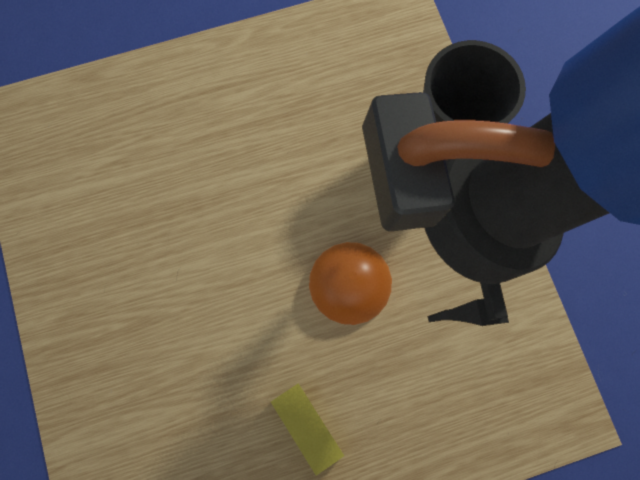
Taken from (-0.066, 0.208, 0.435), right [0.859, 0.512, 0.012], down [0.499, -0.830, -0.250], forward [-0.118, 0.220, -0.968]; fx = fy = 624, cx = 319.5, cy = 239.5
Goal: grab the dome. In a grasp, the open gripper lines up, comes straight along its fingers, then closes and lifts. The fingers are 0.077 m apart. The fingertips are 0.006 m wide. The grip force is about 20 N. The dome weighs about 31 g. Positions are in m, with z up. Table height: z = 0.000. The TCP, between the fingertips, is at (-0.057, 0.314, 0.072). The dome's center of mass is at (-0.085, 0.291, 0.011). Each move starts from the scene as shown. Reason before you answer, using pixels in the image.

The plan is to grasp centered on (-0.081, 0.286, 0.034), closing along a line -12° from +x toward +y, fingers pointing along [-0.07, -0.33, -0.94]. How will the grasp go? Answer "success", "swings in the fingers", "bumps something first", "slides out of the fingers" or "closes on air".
Open fingertips: (312, 243) and (399, 323)
Their height above the table: 0.034 m
Way in: clear.
Between the pads: nothing. They close 0.005 m short of it.
Answer: closes on air

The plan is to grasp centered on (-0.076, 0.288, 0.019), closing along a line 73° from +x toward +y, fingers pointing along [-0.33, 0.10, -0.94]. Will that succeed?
Open fingertips: (319, 327) and (402, 251)
Their height above the table: 0.019 m
Way in: clear.
The fingers overlap it by 0.008 m from their tips.
They meet a corner or a slope.
That's too steep for friction to hold.
Answer: No
